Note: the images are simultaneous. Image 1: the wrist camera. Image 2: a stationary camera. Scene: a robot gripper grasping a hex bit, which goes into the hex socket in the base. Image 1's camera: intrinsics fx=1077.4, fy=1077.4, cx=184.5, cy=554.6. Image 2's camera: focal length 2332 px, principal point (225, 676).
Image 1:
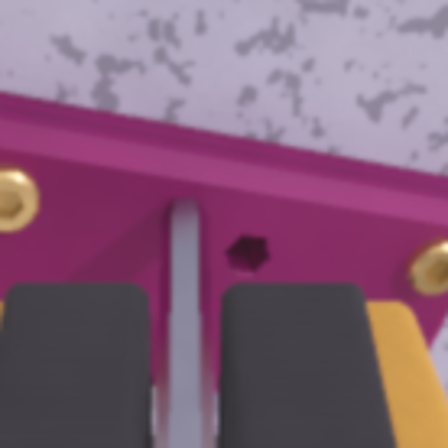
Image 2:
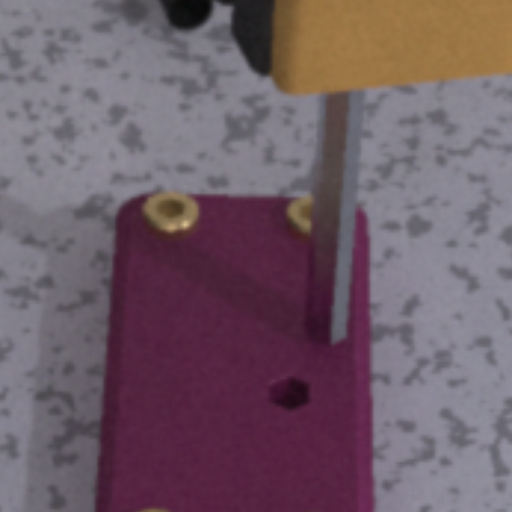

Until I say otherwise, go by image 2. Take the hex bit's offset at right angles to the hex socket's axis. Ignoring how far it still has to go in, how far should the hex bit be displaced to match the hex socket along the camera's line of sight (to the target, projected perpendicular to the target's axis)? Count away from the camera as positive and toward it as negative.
-7.1 mm

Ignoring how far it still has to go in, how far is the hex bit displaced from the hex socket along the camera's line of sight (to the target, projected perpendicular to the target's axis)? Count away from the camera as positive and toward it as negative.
+7.1 mm

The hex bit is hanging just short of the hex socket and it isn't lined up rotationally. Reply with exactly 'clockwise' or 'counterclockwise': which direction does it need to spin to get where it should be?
clockwise

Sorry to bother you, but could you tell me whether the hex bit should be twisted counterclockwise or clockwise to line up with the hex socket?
Clockwise

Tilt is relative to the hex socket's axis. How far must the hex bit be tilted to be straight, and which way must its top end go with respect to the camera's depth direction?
11 degrees, top end toward the camera

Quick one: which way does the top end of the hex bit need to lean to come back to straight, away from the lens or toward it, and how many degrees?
Toward the lens, 11°

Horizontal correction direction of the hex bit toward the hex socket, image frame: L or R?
L
